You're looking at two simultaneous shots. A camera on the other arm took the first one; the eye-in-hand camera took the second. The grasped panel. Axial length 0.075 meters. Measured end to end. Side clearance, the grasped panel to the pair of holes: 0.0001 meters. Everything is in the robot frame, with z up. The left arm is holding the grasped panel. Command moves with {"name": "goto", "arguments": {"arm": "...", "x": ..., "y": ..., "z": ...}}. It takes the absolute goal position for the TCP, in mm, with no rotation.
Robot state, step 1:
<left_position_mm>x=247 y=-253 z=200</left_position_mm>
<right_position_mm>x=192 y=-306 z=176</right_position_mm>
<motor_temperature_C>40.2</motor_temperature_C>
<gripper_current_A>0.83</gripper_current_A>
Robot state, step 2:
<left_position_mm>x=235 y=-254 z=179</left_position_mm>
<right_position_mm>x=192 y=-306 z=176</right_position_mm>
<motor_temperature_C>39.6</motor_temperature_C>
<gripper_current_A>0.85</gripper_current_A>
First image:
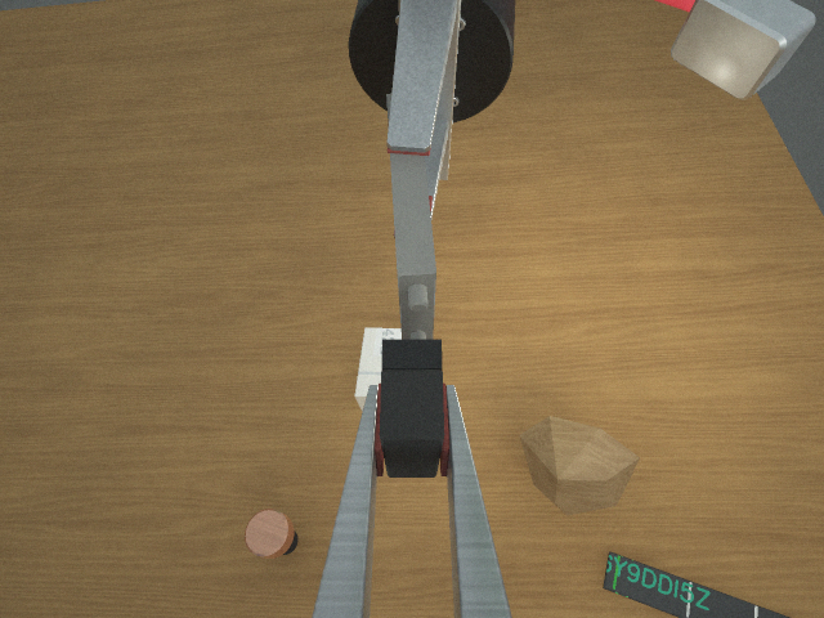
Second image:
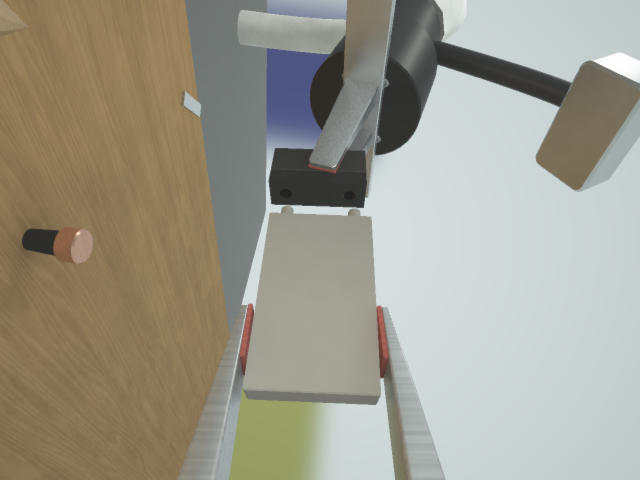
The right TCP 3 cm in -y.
{"name": "goto", "arguments": {"arm": "right", "x": 192, "y": -336, "z": 176}}
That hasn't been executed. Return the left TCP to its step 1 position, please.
{"name": "goto", "arguments": {"arm": "left", "x": 247, "y": -253, "z": 200}}
